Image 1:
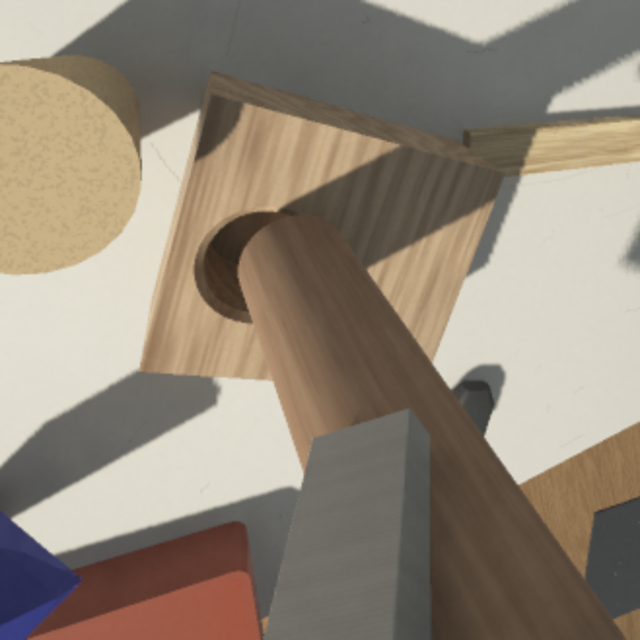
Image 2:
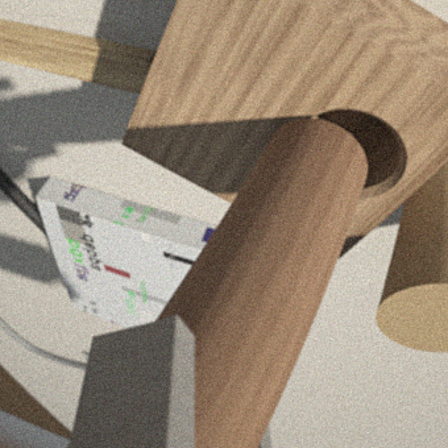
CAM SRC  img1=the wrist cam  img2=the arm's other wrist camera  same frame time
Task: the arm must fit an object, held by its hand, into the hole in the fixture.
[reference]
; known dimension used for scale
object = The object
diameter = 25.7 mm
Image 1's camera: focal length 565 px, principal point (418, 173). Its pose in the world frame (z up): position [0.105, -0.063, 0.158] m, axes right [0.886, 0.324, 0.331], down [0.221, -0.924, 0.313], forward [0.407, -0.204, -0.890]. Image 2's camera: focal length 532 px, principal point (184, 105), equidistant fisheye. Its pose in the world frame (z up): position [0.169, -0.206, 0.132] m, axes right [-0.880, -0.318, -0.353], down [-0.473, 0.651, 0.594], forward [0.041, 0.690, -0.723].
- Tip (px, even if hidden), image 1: (293, 260)
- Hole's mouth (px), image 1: (263, 266)
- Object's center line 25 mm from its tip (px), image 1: (324, 322)
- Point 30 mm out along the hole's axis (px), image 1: (277, 339)
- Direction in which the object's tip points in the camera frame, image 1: [-0.44, -0.37, 0.82]
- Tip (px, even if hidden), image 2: (318, 159)
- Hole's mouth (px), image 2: (346, 157)
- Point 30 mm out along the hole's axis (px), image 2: (326, 251)
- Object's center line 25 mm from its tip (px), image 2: (286, 226)
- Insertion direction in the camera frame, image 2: [0.35, -0.59, 0.72]
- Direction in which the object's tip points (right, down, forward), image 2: [0.46, -0.50, 0.73]
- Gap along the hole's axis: 1.7 mm
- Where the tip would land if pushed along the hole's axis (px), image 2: (319, 154)
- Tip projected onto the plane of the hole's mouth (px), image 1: (292, 257)
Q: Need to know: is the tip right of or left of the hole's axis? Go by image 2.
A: Left
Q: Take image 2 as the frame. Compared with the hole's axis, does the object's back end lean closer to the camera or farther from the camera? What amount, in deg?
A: 5° closer
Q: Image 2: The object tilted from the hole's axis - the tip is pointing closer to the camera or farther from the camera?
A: Farther
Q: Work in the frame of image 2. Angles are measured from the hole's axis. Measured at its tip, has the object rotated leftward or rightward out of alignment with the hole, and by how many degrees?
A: Rightward, 6°
